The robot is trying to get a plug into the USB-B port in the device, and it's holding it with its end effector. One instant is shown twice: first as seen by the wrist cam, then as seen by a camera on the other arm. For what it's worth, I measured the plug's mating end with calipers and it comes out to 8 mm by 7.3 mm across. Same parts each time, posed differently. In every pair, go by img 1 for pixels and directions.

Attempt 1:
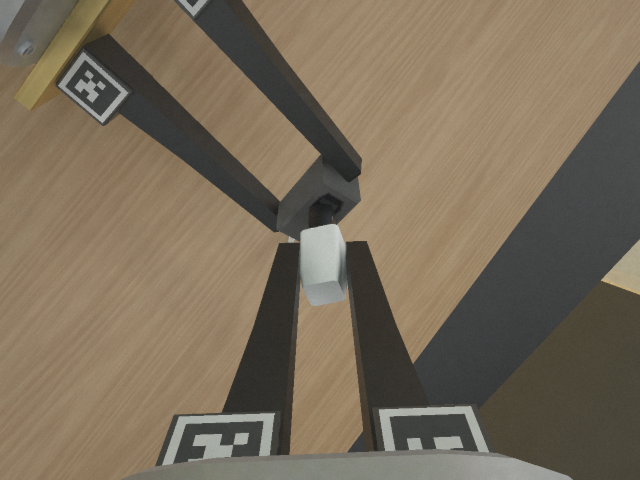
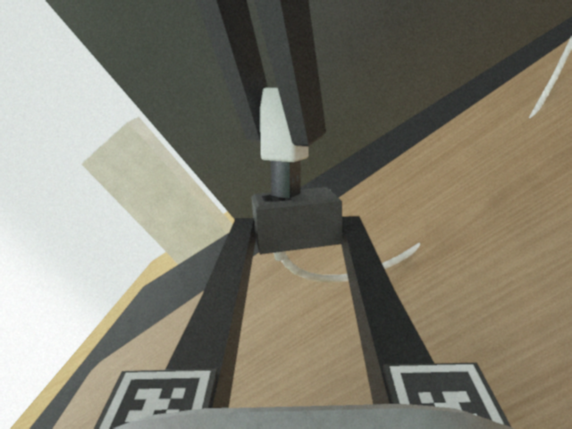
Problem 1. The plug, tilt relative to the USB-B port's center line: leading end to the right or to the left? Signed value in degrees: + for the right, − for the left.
0

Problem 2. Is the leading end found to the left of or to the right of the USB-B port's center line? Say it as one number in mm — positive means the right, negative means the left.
-2.0

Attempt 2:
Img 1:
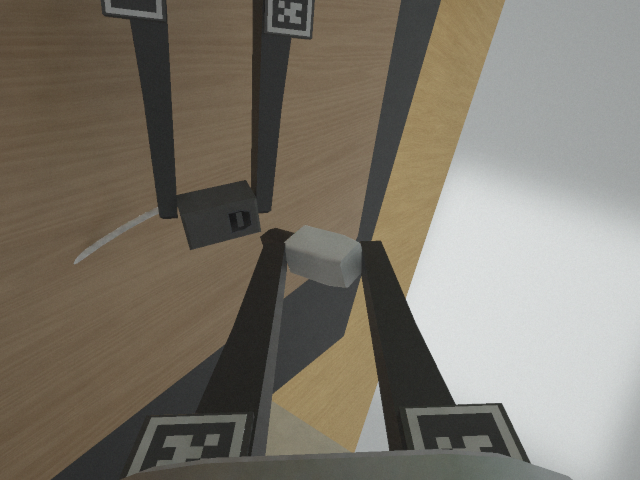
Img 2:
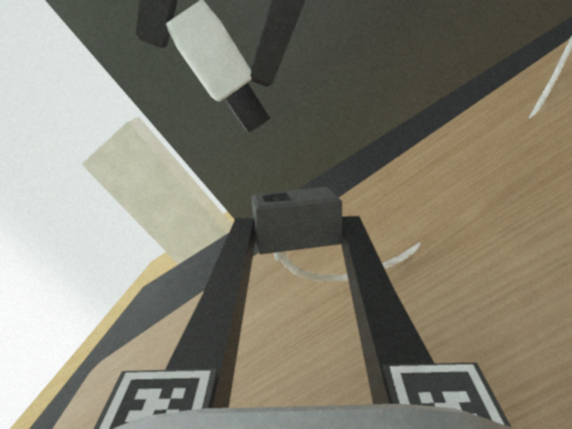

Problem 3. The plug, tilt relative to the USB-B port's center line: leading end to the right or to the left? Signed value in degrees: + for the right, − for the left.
-31

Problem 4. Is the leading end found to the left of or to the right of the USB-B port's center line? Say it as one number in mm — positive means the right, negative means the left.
6.1

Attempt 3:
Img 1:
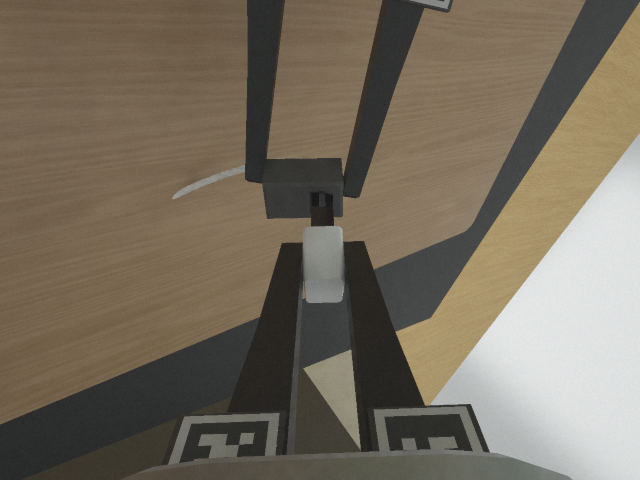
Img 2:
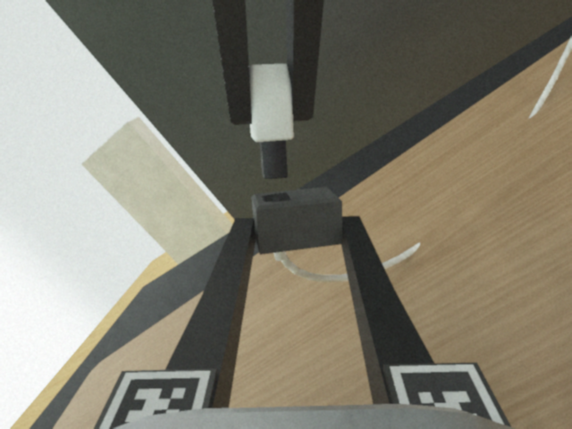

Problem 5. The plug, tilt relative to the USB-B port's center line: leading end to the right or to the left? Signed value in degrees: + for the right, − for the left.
0

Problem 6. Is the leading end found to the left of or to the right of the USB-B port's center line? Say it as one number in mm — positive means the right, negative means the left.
0.0

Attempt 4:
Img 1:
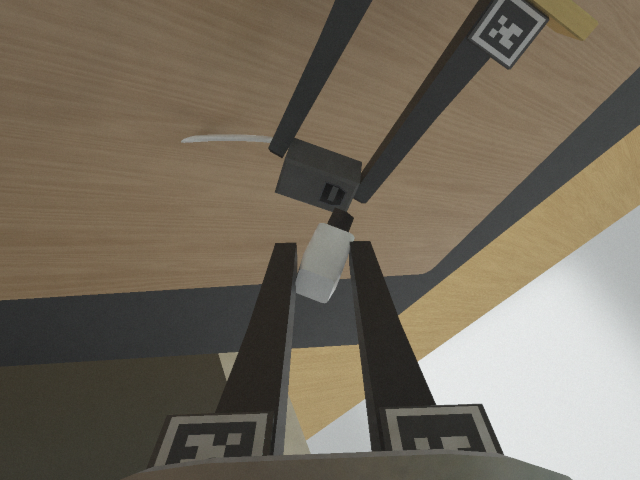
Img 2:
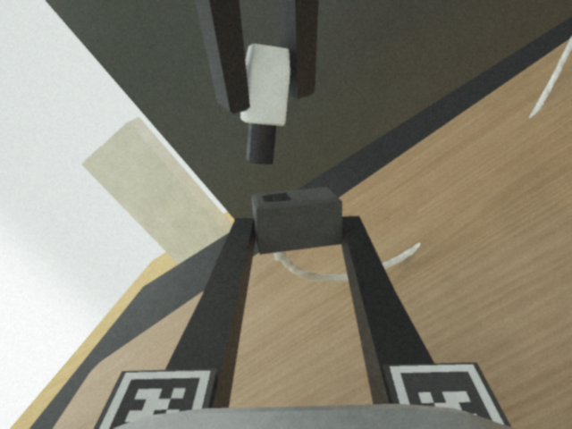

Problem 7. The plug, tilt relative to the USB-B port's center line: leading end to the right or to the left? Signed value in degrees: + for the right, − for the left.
9

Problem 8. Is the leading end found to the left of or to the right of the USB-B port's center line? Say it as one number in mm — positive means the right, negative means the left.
4.6
